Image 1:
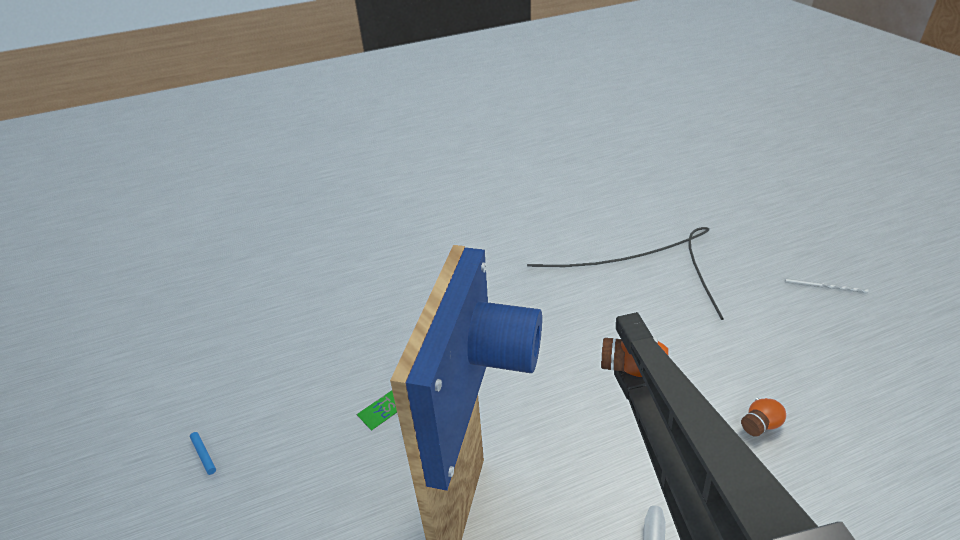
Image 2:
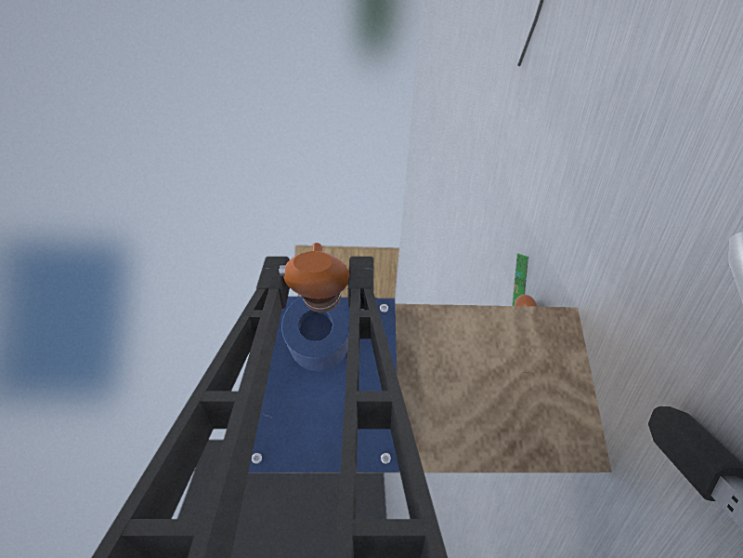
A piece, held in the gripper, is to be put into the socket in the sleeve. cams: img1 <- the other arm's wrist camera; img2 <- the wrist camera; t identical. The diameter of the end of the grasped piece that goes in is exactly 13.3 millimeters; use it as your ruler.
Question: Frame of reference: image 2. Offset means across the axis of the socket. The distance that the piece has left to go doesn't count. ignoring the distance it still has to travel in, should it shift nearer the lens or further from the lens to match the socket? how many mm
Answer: nearer the lens, 1.4 mm

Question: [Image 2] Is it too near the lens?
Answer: No

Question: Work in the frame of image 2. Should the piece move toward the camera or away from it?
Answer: toward

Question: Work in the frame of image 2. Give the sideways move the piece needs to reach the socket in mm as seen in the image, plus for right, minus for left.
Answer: -4.4 mm

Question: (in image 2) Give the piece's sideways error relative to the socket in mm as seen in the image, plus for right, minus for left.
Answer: +4.4 mm

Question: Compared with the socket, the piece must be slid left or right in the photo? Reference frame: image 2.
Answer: Left

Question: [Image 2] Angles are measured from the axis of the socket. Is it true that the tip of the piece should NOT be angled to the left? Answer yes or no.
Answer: no

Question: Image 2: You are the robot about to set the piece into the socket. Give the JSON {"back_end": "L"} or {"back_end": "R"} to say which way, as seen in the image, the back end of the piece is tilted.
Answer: {"back_end": "L"}

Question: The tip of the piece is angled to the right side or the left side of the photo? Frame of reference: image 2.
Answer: It is angled to the right side.
